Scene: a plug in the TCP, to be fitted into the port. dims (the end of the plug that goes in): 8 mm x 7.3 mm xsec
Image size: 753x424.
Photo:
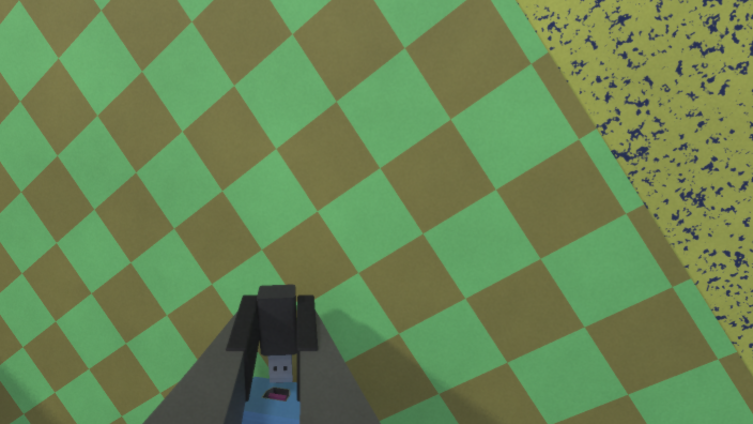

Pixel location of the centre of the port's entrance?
(277, 393)

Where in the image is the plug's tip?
(281, 377)

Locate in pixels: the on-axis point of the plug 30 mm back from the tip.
(277, 299)

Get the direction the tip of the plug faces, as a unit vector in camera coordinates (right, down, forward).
[0.04, 0.95, 0.31]

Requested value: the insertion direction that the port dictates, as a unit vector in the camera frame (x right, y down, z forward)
[0.00, 0.97, 0.25]

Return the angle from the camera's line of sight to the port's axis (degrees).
61°

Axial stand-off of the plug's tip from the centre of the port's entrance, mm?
7 mm

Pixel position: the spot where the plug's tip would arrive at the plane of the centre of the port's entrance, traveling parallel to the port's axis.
(281, 394)

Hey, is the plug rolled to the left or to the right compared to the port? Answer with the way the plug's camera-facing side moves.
Right

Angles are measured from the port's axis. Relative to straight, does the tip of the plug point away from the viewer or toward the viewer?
away

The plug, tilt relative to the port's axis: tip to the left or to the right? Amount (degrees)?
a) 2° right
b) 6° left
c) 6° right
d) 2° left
a

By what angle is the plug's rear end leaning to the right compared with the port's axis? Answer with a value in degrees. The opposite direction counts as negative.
-2

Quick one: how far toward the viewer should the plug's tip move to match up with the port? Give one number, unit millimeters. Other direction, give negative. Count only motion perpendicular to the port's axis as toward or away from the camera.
-1
